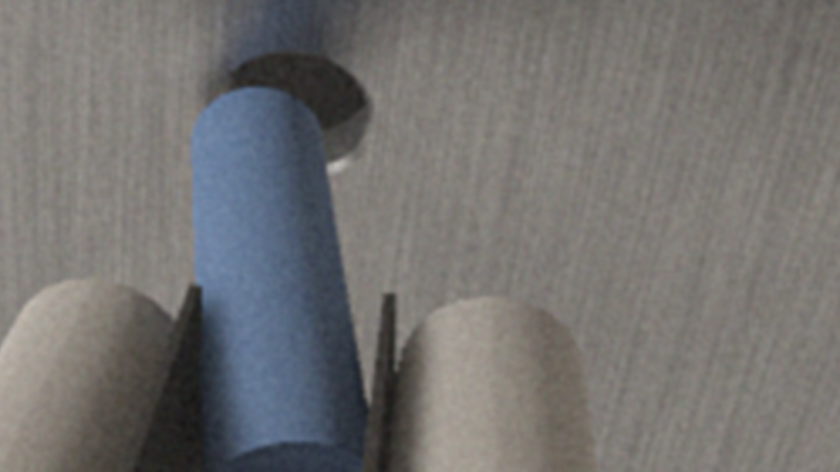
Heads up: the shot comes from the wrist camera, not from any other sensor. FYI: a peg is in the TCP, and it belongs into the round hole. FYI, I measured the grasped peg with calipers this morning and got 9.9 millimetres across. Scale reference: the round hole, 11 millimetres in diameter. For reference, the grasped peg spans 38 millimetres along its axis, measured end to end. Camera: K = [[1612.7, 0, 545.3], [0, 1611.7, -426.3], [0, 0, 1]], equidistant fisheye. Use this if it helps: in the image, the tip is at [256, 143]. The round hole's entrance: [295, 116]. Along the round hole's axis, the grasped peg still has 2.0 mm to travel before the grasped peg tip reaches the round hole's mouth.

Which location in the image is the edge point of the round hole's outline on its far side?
[285, 171]
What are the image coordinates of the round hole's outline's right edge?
[367, 130]
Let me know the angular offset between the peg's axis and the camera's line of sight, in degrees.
33
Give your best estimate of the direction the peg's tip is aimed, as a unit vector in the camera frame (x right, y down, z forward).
[-0.21, -0.22, 0.95]
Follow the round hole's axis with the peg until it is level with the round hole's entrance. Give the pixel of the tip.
[260, 127]
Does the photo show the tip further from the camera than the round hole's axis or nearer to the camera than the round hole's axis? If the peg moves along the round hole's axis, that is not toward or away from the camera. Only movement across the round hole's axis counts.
further
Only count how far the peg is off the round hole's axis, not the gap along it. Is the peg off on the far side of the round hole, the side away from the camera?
Yes
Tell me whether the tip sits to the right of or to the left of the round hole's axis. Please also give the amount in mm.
2.5 mm left
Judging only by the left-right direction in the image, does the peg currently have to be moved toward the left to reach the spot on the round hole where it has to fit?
No
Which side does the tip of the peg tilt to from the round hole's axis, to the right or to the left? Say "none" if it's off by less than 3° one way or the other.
left
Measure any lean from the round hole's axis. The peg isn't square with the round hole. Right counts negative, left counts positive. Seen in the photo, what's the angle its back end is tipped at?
-9°
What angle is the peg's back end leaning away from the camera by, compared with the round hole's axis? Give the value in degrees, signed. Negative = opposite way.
-6
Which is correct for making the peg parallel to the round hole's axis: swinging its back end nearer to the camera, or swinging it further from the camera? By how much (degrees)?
6° further
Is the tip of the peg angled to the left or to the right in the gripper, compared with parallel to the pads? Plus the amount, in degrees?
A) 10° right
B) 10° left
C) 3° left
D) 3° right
B
